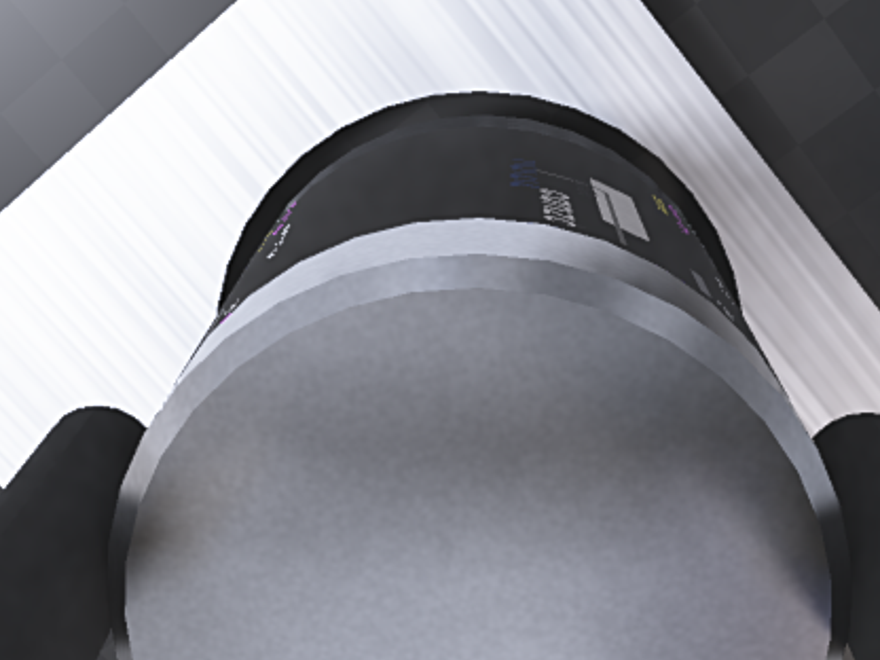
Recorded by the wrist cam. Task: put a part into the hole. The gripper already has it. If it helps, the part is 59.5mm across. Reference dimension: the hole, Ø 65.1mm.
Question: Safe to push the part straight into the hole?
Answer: Yes. It's lined up and straight, so push it straight in.

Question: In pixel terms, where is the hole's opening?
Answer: (476,356)

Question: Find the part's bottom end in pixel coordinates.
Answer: (479,353)

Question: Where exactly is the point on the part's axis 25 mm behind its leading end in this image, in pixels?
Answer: (477,431)

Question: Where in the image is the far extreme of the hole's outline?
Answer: (469,590)

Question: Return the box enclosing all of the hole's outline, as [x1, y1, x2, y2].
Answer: [216, 91, 743, 590]

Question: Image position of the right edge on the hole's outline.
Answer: (742,364)

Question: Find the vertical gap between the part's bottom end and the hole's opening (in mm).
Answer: 0.2 mm

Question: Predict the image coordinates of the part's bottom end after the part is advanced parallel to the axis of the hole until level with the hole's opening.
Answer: (479,353)

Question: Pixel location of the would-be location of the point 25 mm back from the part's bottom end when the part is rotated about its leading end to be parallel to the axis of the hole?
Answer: (477,431)

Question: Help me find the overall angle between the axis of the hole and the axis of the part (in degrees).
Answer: 0°
